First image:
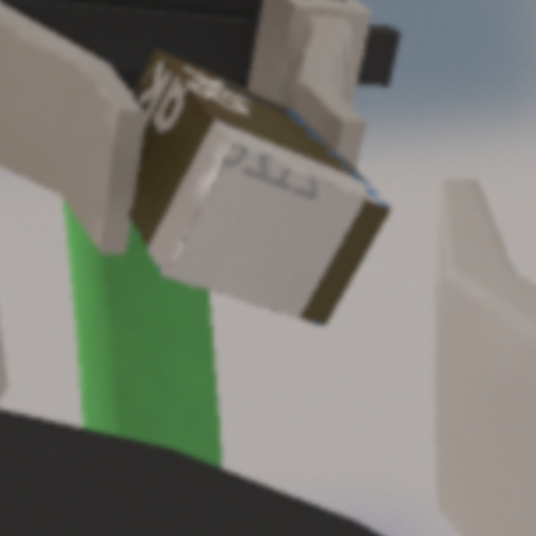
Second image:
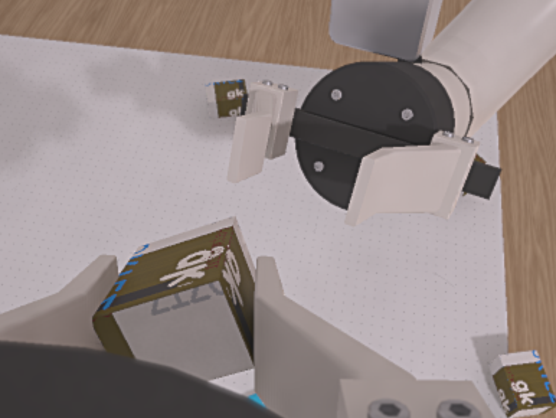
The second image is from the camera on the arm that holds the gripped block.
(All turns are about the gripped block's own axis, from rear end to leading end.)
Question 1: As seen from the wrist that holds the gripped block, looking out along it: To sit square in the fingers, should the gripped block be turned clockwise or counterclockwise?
clockwise
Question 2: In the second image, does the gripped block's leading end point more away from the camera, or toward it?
away
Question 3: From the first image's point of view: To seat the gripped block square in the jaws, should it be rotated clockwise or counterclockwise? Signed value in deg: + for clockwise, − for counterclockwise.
-19
